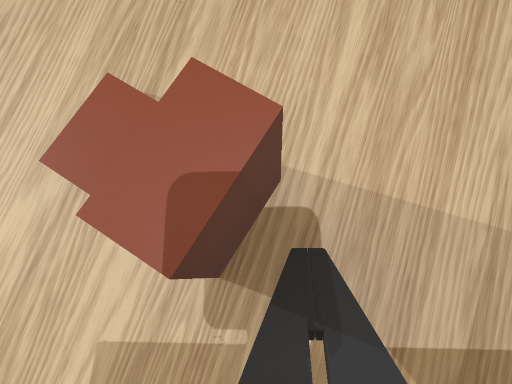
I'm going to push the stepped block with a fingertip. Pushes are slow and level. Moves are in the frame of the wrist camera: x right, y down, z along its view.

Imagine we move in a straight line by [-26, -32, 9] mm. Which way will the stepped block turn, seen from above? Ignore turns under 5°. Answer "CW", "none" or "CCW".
CCW
